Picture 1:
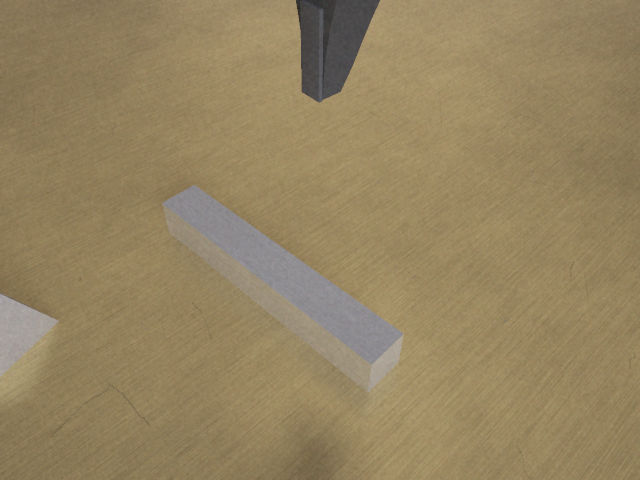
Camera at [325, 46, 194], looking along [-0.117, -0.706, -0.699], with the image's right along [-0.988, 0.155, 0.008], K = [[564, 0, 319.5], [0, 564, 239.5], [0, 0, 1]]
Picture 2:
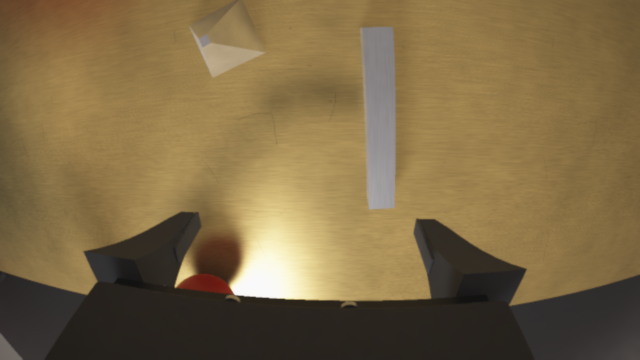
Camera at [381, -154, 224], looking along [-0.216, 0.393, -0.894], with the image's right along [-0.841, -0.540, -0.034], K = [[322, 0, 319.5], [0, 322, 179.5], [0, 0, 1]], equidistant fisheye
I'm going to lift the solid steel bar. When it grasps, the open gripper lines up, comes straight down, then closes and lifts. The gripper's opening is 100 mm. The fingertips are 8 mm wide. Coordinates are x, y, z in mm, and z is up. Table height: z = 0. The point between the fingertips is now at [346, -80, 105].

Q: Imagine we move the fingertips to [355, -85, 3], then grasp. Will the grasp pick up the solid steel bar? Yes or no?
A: No

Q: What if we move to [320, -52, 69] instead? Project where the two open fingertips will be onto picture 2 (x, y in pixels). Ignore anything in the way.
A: [242, 237] and [404, 242]

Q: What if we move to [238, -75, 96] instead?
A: [374, 302] and [519, 292]

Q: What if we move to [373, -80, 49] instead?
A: [194, 147] and [358, 149]

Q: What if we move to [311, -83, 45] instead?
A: [283, 190] and [436, 193]
